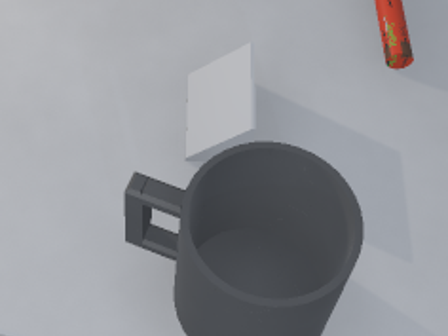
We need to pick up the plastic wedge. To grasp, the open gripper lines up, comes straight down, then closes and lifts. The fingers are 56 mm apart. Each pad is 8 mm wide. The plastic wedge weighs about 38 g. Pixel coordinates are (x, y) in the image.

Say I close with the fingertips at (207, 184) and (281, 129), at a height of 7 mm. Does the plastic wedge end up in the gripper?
No.
